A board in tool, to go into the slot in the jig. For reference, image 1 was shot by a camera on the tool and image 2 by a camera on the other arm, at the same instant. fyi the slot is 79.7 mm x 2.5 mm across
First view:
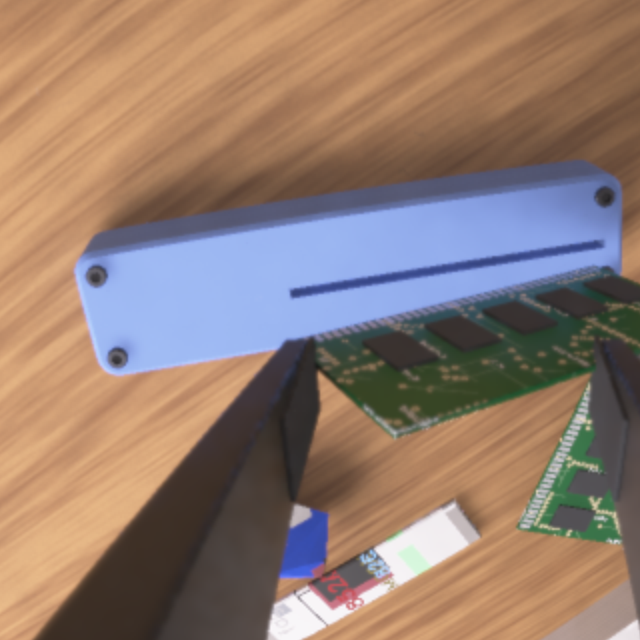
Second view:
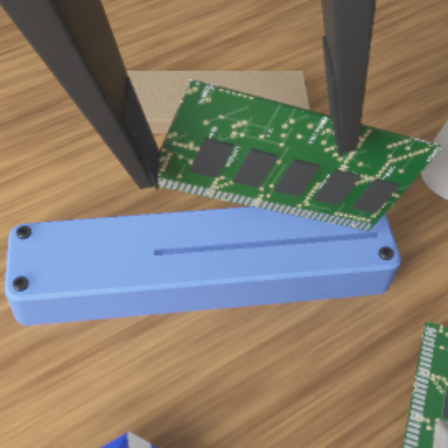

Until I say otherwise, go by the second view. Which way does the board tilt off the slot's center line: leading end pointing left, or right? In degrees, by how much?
18.3° left
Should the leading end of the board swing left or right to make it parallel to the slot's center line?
Right
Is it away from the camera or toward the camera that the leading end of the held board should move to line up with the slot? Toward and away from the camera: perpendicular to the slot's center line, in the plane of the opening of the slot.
Away
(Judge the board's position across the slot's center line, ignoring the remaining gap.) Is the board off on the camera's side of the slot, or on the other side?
the camera's side
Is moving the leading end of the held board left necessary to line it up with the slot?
No
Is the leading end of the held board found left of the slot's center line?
Yes
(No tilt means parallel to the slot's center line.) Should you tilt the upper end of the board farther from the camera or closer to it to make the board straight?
closer
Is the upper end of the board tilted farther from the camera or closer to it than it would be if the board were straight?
farther
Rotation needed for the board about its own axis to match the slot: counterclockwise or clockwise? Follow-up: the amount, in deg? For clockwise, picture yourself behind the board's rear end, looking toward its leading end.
4.3° counterclockwise
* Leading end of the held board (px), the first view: (459, 301)
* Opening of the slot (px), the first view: (453, 267)
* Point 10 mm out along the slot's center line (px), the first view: (464, 282)
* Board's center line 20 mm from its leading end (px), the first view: (514, 331)
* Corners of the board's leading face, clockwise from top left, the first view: (299, 337), (588, 266), (588, 272), (300, 344)
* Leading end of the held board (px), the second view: (263, 207)
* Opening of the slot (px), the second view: (268, 243)
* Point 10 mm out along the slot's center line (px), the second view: (271, 225)
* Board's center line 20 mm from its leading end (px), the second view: (290, 166)
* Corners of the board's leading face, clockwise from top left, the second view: (151, 181), (363, 227), (364, 230), (151, 185)
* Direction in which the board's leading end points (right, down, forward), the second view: [-0.35, 0.60, 0.72]
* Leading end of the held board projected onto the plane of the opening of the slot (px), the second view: (257, 244)
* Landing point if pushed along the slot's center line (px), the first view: (438, 270)
